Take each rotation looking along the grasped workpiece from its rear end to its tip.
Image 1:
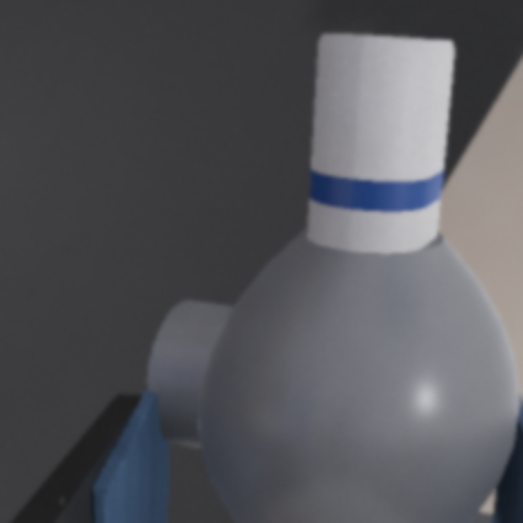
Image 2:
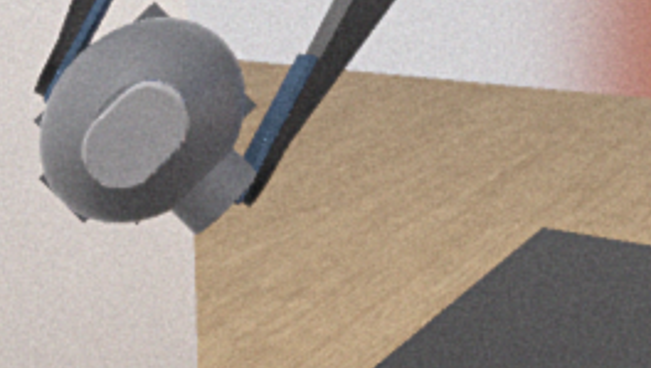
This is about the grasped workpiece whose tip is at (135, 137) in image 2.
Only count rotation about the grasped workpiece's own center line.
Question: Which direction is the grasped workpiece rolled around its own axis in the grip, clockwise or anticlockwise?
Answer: Anticlockwise
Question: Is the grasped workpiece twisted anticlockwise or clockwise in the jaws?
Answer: Anticlockwise
